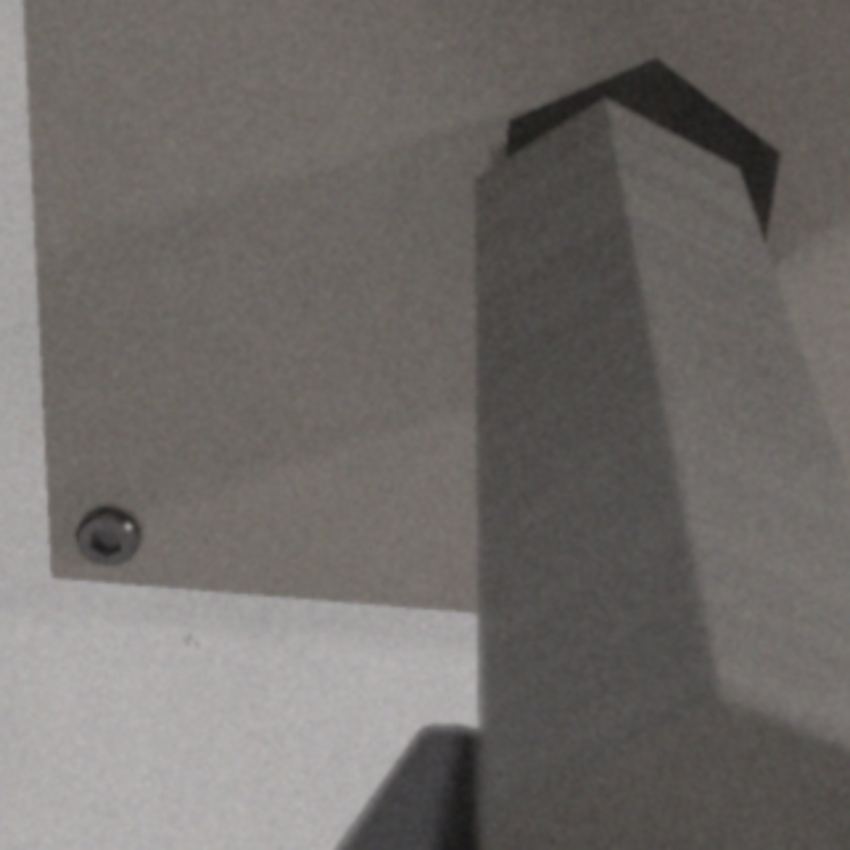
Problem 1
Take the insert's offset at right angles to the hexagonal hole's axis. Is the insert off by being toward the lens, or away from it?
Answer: Away from the lens, 1.4 mm.

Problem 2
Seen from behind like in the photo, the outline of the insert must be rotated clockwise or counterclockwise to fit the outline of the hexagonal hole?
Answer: clockwise

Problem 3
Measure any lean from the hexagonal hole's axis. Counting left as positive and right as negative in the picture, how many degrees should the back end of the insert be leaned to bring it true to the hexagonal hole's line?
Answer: 2°

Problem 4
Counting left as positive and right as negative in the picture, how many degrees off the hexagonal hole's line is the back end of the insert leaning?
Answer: -2°

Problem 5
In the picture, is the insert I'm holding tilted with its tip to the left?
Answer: Yes

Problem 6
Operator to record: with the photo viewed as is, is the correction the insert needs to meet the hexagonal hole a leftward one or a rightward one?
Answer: Rightward
